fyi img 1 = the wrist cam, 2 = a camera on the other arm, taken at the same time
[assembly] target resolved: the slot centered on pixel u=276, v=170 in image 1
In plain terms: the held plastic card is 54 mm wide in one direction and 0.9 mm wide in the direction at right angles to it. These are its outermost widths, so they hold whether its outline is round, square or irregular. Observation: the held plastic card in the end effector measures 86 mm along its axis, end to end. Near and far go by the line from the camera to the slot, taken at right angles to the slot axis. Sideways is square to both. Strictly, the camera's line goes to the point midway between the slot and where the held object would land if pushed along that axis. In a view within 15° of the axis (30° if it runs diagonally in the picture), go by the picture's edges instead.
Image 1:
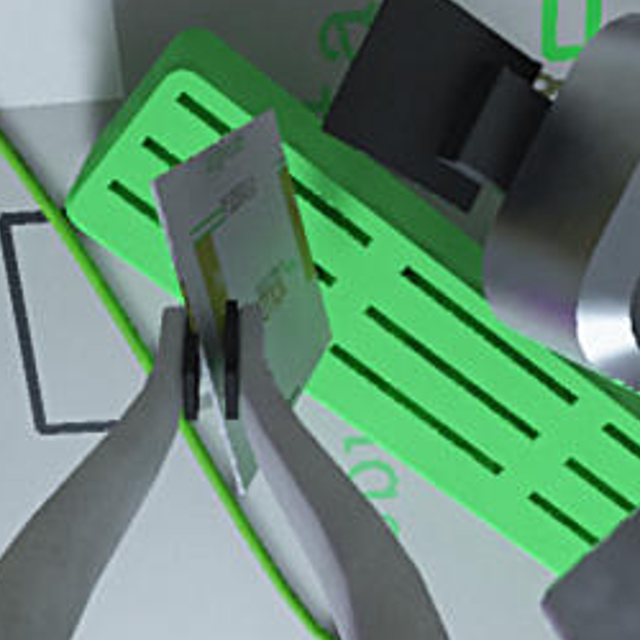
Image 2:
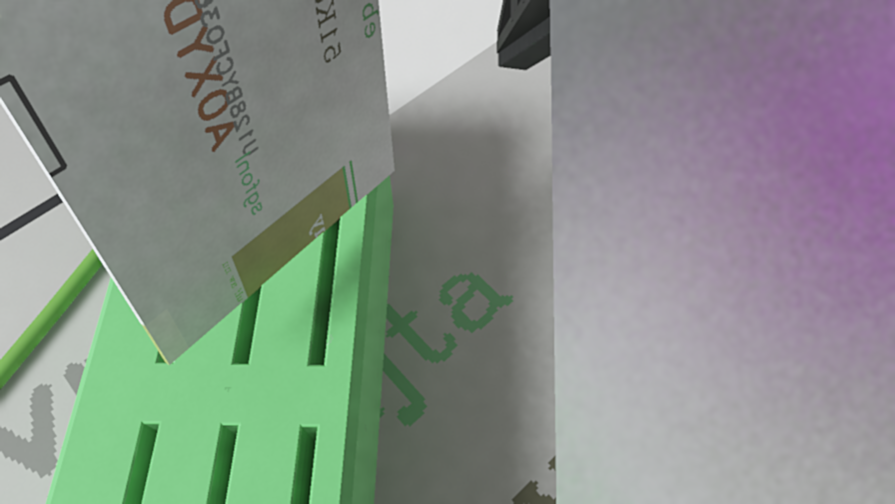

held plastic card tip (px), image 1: x=302, y=225
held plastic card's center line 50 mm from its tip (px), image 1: x=250, y=284
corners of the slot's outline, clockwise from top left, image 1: x=182, y=90, x=373, y=238, x=366, y=246, x=175, y=99
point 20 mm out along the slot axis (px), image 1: x=274, y=199
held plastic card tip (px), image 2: x=294, y=255
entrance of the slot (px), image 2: x=332, y=225
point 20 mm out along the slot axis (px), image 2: x=314, y=164
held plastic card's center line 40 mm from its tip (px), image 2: x=236, y=48
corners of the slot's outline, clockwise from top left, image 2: x=339, y=112, x=351, y=112, x=324, y=364, x=309, y=364
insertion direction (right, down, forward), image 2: [-0.01, 0.47, 0.89]
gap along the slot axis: 8.5 mm
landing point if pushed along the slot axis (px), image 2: x=304, y=276
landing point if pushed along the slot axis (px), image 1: x=302, y=212
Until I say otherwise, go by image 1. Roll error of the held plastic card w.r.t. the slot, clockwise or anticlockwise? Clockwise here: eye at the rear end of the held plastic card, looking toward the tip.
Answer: clockwise
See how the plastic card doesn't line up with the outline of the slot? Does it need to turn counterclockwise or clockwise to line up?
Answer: counterclockwise
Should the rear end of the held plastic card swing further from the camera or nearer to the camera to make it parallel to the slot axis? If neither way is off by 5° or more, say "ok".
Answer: further
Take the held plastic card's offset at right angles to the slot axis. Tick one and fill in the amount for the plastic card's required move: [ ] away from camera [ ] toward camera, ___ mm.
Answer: Toward camera, 10.0 mm
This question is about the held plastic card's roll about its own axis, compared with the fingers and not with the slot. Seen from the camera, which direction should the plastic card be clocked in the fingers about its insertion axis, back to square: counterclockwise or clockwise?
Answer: clockwise
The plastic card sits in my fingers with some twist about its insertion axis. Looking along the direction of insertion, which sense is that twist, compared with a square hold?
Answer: Counterclockwise
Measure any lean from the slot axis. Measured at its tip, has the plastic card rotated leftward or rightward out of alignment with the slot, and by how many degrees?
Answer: Rightward, 11°
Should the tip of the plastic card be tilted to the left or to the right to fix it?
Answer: The tip should be tilted to the left.
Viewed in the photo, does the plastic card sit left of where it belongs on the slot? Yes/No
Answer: No
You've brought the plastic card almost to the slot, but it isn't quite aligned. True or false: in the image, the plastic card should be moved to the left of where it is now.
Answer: True
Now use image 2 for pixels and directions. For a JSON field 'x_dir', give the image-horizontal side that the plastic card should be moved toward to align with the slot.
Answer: right
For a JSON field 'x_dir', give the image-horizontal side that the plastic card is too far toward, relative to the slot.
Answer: left
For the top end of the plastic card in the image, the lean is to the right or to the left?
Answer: right
